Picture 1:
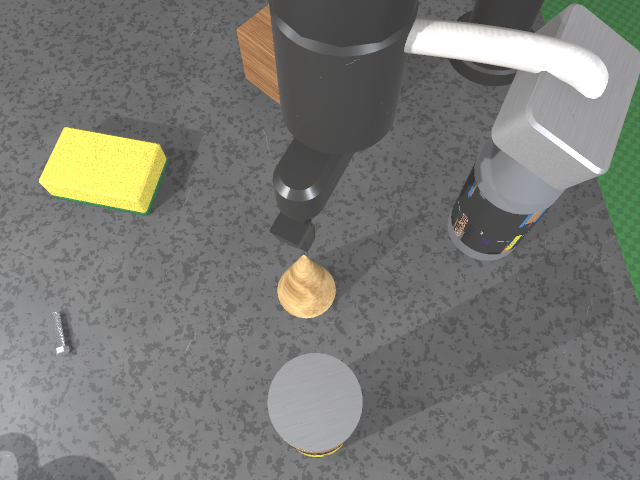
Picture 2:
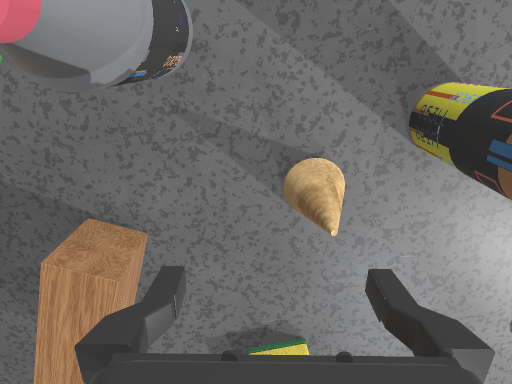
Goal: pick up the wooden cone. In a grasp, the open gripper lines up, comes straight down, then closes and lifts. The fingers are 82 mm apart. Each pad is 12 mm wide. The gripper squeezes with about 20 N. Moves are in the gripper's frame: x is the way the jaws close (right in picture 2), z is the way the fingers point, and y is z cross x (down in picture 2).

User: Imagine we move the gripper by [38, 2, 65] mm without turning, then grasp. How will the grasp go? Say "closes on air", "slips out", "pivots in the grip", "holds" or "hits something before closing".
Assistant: holds

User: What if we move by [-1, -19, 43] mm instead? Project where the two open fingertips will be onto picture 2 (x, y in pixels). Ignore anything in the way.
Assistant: [197, 200] and [345, 202]

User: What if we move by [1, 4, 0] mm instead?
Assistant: [188, 285] and [366, 287]

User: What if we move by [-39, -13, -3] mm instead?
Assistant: [91, 254] and [282, 257]

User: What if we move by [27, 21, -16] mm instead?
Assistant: [244, 342] and [434, 344]
